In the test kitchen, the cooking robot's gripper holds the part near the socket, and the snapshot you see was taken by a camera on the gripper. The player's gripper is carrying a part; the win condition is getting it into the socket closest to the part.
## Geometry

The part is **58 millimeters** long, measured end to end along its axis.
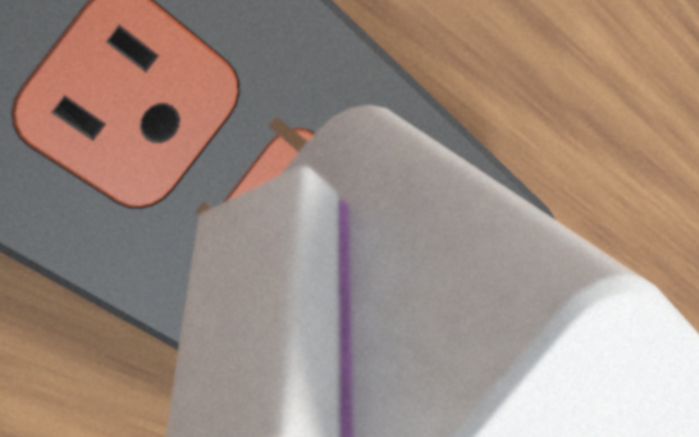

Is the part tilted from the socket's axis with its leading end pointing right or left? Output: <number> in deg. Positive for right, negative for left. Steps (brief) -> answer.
Leading end at (280, 200)
30 mm back along its center line: (412, 321)
If it were straight, that would be at (421, 317)
The difference has a component of 10.3 px left
At about 8.97 px/mm, that's 10.3 / 8.97 = 1.1 mm
Its back end leans asin(1.1 / 30) = 2° that way, so its leading end points right
Answer: +2

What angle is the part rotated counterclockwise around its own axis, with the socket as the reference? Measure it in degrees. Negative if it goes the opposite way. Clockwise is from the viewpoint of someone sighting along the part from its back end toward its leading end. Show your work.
Across its leading end, its midline runs from (241, 245) to (319, 154)
Matched to the socket, that would run from (243, 246) to (317, 153)
So it's rolled about 2° clockwise
Answer: -2

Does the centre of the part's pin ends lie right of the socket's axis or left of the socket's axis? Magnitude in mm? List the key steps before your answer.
Leading end at (280, 200), socket at (131, 102)
Gap along the axis ≈ 43.6 mm
Pushed straight in, it lands at (143, 86)
Its miss has a component of 13.4 px right
Scale that way ≈ 6.54 px/mm
Offset = 13.4 / 6.54 = 2.0 mm
Answer: Right, 2.0 mm

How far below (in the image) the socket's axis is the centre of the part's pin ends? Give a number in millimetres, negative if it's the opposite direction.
-2.1

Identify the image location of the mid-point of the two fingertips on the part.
(393, 307)

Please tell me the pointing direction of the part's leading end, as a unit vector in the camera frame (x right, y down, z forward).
[-0.48, -0.40, 0.78]

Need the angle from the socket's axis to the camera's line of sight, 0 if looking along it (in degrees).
28°
